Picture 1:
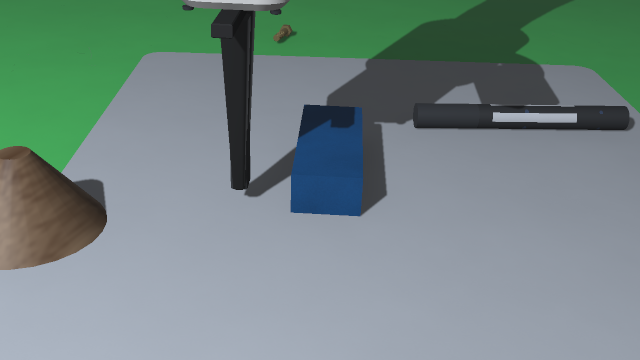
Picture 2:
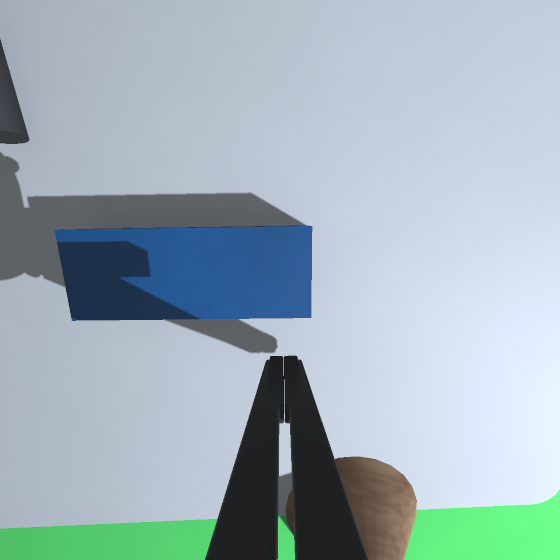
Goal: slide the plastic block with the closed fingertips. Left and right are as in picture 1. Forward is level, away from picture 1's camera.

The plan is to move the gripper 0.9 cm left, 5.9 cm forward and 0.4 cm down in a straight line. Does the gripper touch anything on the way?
No
